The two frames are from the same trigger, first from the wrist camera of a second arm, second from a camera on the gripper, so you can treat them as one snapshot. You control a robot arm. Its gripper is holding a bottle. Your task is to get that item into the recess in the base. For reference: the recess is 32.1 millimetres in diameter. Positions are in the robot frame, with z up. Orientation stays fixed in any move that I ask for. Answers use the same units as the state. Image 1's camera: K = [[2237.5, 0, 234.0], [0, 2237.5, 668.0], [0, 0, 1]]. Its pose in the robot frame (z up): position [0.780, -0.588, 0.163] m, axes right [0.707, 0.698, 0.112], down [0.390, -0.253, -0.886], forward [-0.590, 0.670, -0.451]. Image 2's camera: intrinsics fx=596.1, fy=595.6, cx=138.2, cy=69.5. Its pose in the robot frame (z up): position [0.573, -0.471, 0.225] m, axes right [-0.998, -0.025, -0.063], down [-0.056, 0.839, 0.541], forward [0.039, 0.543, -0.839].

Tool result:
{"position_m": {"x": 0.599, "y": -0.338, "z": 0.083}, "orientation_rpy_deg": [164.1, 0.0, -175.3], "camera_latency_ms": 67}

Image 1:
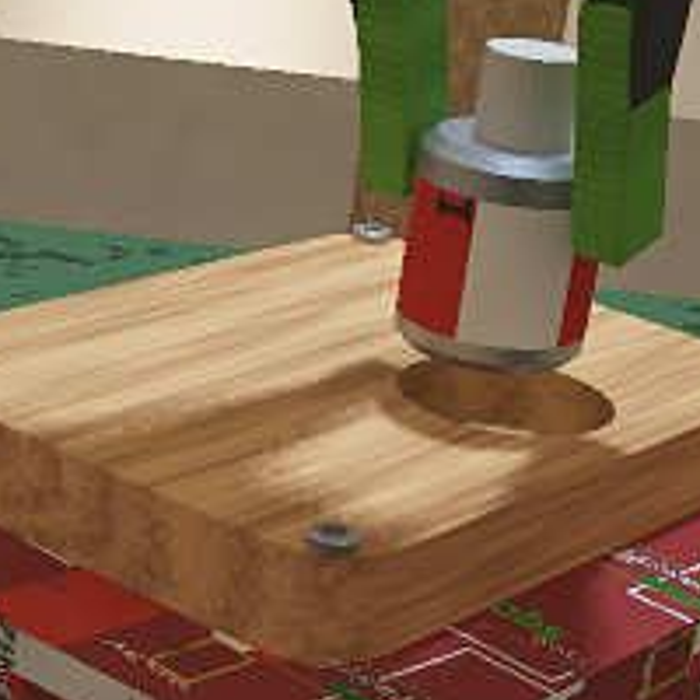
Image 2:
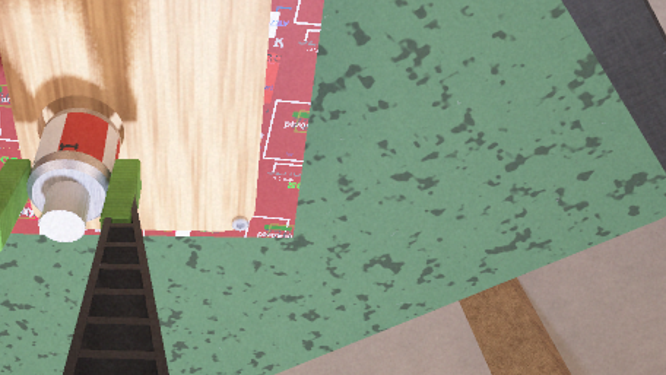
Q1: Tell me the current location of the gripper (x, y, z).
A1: {"x": 0.599, "y": -0.338, "z": 0.083}
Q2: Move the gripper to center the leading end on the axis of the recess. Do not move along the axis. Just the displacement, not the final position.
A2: {"x": 0.002, "y": 0.004, "z": 0.000}
